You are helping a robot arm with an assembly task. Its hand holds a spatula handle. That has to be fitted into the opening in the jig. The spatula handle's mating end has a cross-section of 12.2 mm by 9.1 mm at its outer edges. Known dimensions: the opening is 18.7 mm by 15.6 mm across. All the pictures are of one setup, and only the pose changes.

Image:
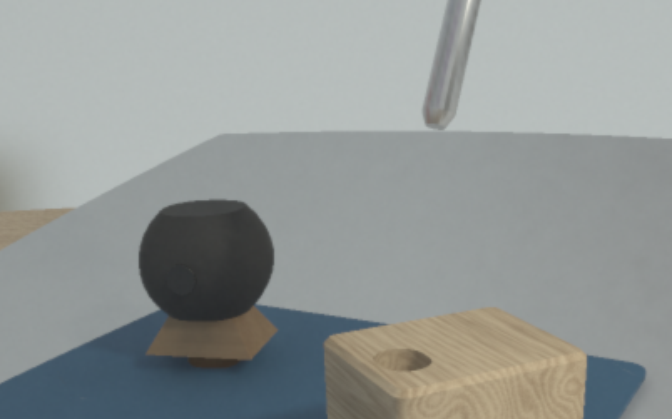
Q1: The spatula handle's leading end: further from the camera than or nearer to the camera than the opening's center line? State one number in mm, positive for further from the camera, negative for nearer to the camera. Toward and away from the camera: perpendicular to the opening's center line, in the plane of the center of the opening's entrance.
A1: +12.0
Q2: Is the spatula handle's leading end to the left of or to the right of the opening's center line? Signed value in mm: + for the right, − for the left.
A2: +9.5
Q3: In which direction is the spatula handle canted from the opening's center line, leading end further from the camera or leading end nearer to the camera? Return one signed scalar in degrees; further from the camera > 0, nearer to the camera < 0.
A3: -18.6

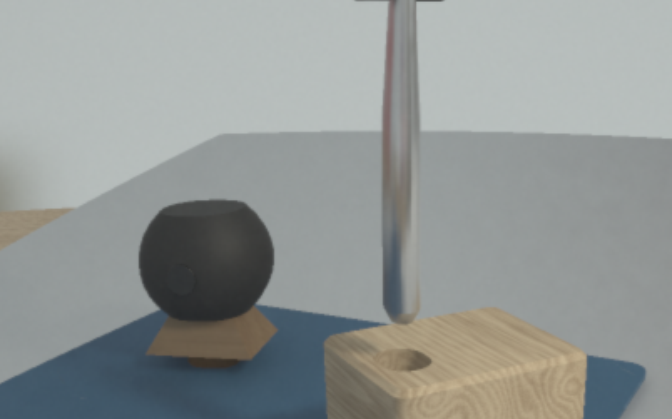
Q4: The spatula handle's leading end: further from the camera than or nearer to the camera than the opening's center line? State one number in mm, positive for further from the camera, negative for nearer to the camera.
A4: 0.0
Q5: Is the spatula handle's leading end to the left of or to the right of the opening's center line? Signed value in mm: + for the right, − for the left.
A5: 0.0
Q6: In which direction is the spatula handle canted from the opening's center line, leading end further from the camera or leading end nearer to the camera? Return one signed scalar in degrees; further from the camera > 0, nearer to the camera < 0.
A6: 0.0

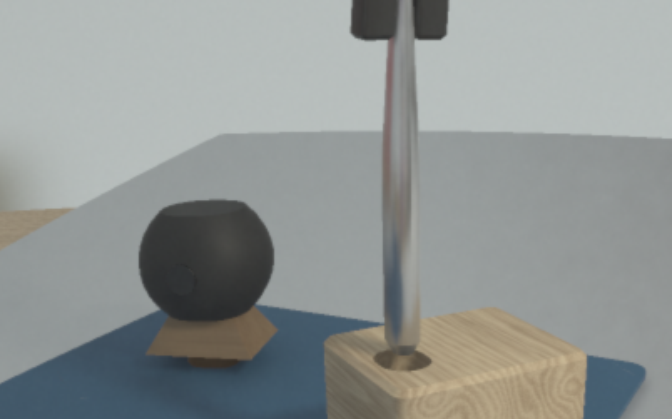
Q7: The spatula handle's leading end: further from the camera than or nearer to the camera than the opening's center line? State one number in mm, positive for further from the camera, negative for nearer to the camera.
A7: +2.8
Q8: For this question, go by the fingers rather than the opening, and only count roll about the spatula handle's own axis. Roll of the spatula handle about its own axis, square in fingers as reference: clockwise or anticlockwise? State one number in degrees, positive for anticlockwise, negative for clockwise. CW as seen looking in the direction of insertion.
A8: 0.0
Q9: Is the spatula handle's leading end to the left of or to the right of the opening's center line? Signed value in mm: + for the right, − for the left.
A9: +0.2
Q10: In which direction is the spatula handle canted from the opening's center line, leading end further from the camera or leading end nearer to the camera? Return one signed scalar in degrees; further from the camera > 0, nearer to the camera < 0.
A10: +0.4

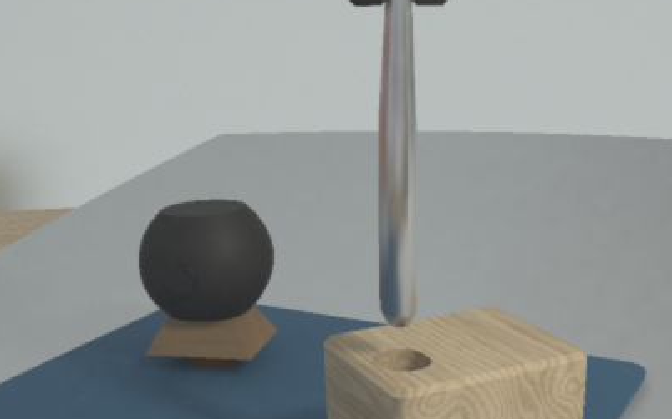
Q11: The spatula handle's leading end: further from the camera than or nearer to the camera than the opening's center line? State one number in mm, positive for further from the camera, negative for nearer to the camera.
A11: +1.8
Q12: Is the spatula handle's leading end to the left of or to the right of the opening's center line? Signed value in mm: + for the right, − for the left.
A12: -1.0
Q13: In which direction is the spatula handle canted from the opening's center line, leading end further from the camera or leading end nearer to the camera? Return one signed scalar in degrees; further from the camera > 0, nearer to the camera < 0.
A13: 0.0

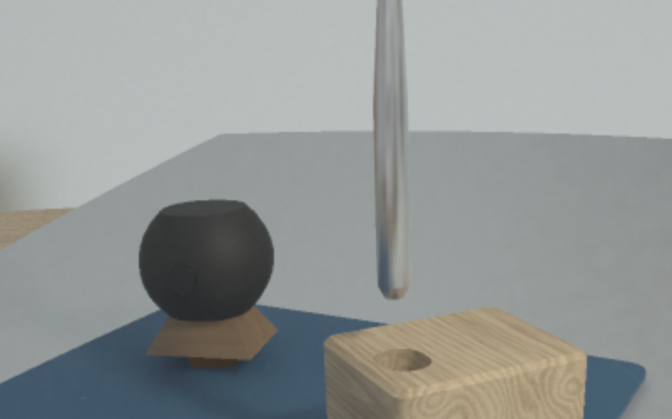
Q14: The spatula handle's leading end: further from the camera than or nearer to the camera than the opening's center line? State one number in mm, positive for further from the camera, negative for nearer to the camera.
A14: +10.5
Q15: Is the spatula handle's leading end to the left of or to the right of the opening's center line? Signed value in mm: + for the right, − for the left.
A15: -1.9
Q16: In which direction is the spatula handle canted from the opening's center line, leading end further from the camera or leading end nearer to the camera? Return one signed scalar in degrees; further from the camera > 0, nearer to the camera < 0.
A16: -3.6

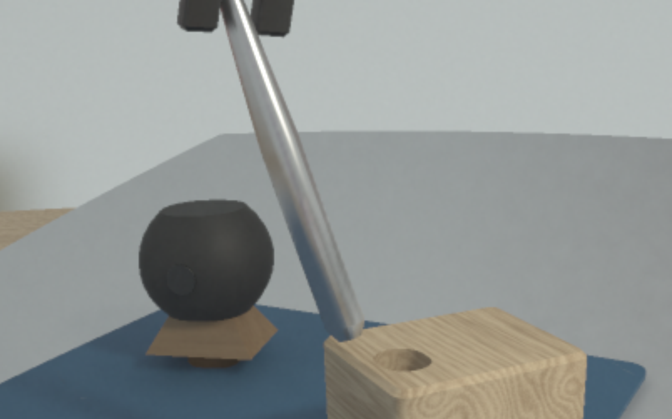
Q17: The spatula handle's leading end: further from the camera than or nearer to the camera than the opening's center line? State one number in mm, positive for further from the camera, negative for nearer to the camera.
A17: -8.0
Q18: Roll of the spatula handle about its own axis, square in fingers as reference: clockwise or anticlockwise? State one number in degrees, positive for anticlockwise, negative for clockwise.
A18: +21.1
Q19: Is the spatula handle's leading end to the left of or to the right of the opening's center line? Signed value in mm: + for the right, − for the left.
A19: -14.6
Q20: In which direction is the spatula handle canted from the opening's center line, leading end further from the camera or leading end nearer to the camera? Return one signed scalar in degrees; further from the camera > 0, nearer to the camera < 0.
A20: -7.9

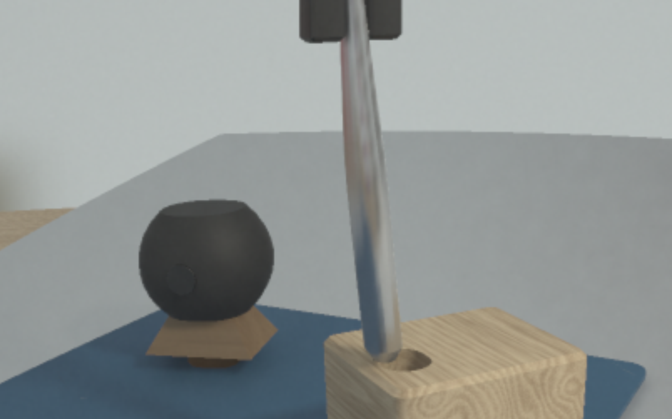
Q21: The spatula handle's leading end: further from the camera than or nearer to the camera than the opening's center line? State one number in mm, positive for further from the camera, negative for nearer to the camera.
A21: -2.9
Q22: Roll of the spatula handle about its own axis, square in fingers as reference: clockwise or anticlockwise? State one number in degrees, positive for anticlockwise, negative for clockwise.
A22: +13.2
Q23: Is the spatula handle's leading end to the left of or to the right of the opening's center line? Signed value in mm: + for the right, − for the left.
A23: -5.1
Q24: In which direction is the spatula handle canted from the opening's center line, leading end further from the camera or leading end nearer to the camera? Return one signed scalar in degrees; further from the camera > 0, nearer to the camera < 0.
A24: +2.5

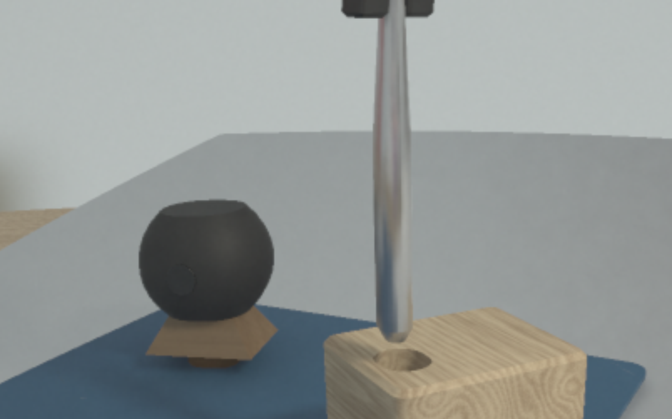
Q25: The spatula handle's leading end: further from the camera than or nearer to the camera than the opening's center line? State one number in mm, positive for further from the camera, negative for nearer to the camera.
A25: -2.7
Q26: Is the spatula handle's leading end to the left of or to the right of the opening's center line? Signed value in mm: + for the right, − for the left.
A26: -2.0
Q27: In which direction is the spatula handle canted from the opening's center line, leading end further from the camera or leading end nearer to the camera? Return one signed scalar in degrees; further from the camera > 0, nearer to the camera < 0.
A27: +0.5
